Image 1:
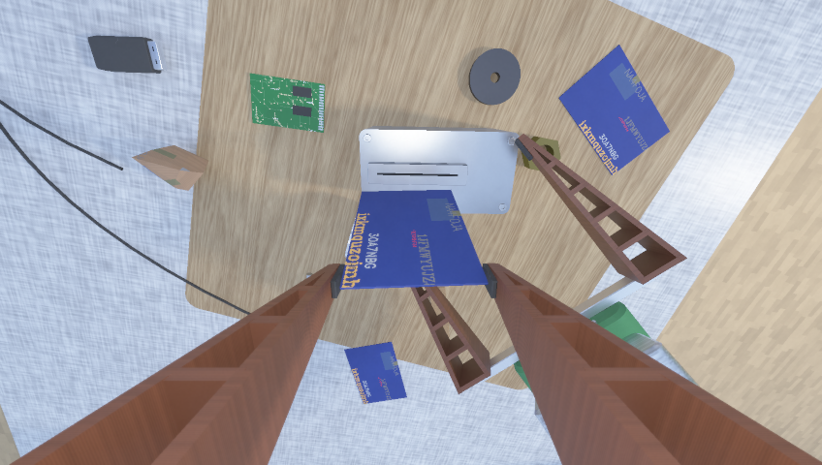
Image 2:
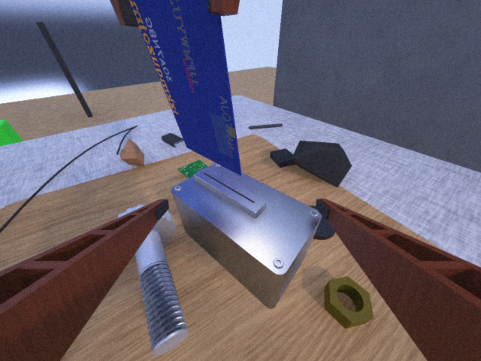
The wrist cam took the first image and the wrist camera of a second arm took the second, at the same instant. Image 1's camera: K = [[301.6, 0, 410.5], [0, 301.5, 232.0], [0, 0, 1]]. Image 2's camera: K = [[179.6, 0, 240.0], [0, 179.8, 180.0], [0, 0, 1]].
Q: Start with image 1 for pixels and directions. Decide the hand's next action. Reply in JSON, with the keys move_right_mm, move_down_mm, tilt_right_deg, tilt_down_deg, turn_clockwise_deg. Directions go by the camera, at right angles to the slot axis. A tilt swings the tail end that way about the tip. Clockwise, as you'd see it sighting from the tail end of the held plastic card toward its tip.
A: {"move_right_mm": 7.4, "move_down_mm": -5.4, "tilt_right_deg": -2, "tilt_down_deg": -10, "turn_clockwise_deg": 1}
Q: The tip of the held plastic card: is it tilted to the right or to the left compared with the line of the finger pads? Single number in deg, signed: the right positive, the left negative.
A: -3
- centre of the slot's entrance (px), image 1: [417, 174]
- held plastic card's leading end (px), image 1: [406, 191]
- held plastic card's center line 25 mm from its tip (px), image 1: [408, 209]
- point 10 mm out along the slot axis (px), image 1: [418, 177]
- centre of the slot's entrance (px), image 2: [226, 186]
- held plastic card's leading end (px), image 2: [211, 160]
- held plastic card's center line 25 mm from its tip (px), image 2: [202, 128]
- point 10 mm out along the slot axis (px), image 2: [225, 176]
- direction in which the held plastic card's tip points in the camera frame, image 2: [0.10, 0.67, 0.74]
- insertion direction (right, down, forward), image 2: [0.02, 0.78, 0.63]
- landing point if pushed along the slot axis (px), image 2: [215, 186]
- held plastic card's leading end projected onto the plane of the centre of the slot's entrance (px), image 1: [406, 182]
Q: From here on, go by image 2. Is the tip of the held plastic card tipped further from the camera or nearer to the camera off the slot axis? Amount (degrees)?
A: further, 8°
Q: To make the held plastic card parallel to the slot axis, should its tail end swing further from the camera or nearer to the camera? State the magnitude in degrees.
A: further, 8°
